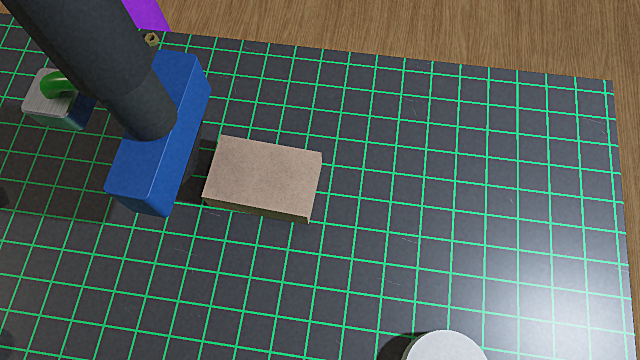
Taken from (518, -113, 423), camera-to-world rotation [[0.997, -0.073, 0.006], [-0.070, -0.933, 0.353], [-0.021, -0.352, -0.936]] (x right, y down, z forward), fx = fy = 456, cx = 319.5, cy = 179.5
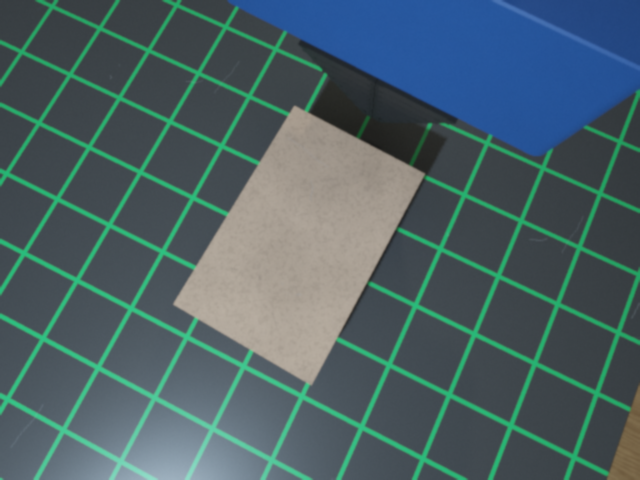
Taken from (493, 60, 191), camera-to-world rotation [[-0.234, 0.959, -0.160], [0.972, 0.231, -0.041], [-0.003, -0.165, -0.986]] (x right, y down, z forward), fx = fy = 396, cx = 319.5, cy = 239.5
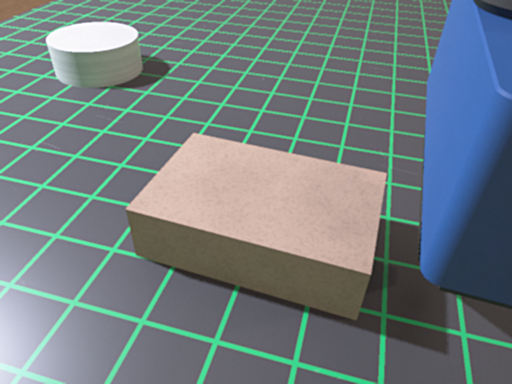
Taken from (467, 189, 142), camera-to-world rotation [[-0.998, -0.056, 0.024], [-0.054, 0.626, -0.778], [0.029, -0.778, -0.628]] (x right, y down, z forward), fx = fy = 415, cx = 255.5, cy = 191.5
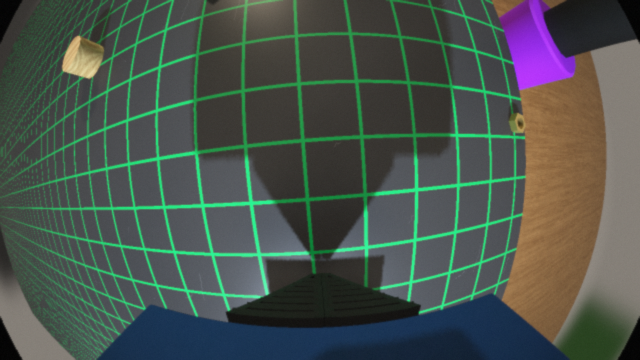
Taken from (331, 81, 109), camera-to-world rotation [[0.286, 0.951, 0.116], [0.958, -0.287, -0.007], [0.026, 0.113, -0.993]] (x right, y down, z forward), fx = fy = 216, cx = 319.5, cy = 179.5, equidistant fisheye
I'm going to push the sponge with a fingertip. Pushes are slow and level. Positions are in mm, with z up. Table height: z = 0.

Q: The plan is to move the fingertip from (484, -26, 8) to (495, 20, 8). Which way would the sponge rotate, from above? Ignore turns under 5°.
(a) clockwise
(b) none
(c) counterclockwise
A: c
